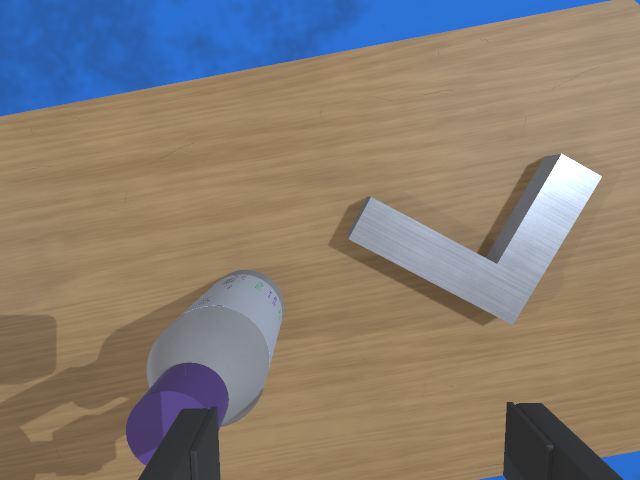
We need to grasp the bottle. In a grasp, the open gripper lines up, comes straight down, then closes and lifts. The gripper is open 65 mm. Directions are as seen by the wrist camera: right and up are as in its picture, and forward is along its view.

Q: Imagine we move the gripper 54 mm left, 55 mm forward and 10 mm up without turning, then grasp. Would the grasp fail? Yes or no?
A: Yes
